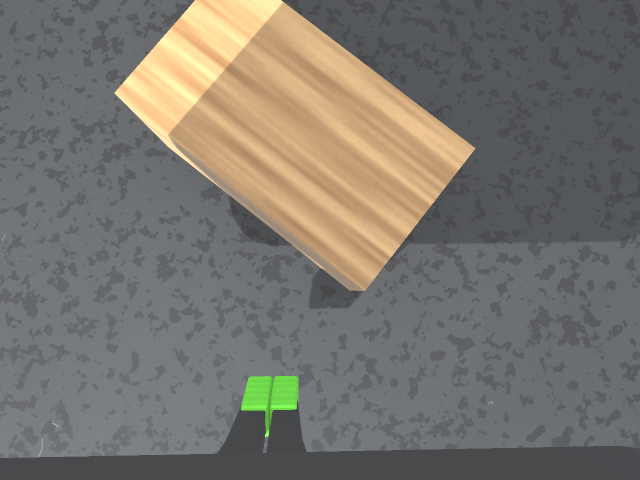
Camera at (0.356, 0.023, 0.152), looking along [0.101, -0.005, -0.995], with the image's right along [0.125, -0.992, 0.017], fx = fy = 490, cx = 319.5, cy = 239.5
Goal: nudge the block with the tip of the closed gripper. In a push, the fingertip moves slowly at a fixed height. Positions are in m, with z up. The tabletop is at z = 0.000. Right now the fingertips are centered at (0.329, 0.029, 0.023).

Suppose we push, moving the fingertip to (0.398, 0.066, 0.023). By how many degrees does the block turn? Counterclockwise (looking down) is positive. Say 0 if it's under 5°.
-16
